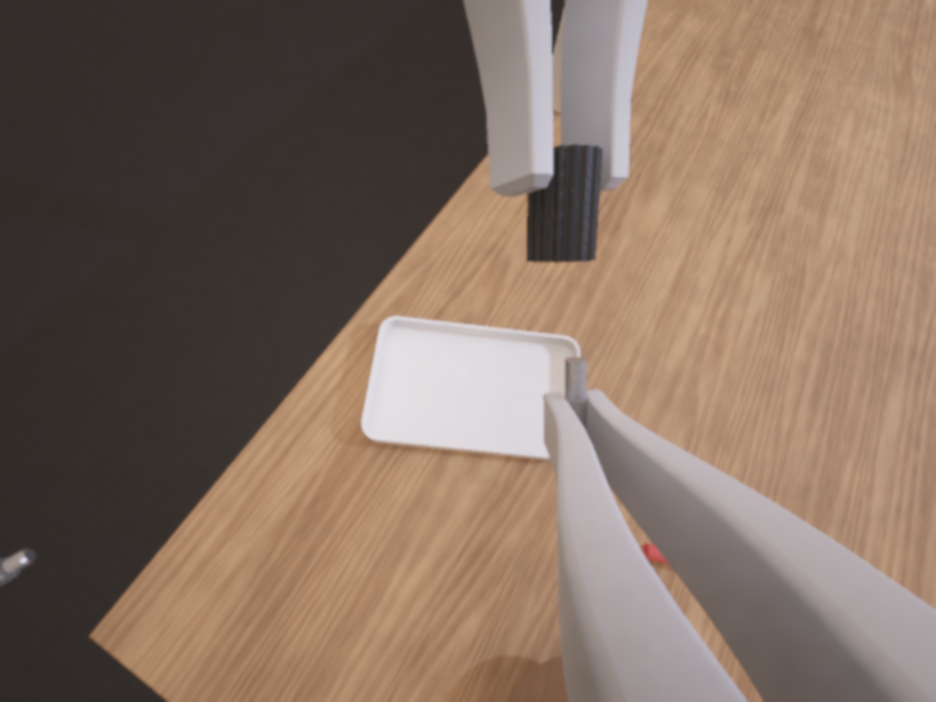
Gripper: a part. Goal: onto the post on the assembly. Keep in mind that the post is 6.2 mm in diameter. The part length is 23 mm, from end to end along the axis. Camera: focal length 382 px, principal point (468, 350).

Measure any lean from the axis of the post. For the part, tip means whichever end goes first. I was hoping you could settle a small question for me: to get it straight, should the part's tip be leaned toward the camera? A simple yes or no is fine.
Yes

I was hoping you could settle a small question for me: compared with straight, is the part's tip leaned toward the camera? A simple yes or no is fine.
No

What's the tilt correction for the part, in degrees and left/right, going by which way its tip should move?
2.7° right

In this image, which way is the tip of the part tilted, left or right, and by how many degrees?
Left, 2.7 degrees

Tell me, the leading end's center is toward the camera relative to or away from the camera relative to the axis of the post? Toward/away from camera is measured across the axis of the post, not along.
Toward

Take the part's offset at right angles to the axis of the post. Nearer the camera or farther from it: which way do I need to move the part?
Farther from it.
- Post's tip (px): (575, 359)
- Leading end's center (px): (560, 260)
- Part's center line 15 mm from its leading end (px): (562, 192)
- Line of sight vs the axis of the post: 74.8°
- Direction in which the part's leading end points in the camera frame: [0.03, 0.96, 0.28]
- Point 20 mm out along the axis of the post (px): (575, 286)
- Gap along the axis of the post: 27 mm
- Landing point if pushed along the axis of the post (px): (561, 371)
